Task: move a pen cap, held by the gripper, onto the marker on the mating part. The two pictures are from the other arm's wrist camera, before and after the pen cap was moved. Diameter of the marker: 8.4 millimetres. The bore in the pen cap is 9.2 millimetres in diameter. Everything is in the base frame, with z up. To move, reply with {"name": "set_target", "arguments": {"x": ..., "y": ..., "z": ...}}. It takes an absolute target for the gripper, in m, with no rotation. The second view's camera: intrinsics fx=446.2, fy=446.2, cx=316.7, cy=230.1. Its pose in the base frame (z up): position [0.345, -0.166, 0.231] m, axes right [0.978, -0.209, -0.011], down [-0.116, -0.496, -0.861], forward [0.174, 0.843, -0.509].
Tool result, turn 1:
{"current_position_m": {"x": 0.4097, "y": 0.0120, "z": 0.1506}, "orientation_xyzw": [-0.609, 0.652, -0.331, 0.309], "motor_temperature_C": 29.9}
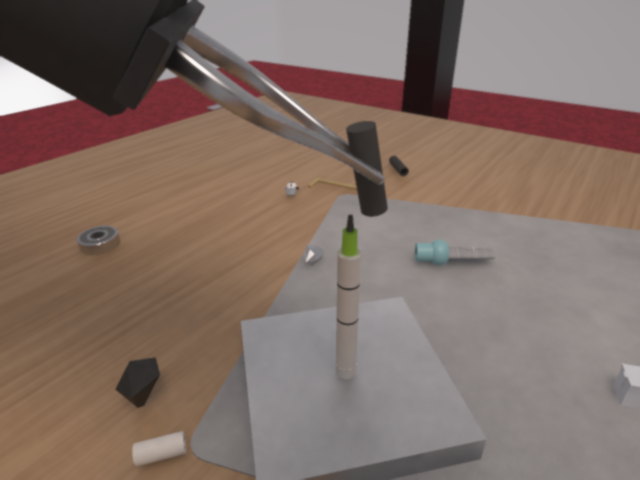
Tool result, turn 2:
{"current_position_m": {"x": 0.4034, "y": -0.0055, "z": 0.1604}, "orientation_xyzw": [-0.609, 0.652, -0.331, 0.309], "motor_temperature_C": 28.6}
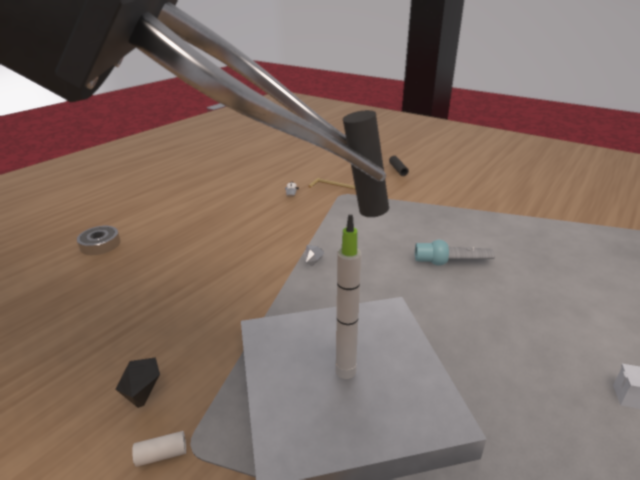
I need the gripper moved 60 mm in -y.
{"name": "set_target", "arguments": {"x": 0.4034, "y": -0.0655, "z": 0.1604}}
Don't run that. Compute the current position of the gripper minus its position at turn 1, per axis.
{"x": -0.0063, "y": -0.0175, "z": 0.0098}
